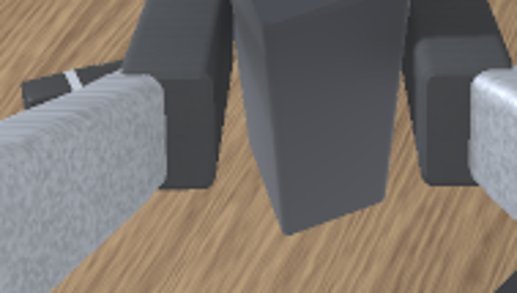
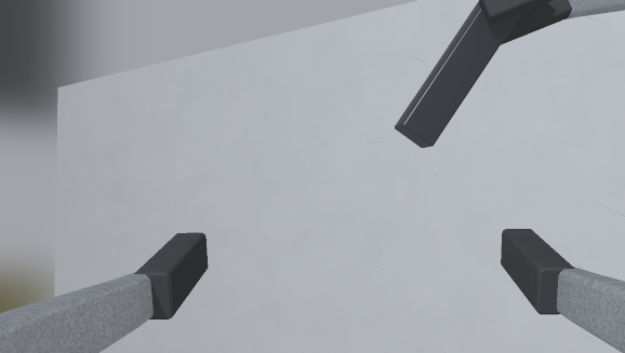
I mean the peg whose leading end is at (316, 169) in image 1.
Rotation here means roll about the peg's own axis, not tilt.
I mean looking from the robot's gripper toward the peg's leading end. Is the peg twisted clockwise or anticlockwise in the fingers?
anticlockwise
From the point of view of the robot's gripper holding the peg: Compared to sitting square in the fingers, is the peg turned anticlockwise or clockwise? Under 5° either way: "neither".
anticlockwise
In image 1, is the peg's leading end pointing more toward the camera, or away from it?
away
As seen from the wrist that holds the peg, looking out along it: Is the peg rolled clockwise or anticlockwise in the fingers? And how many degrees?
19.6° anticlockwise
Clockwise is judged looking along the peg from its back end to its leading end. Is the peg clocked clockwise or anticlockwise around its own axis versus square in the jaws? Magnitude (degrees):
19.6° anticlockwise
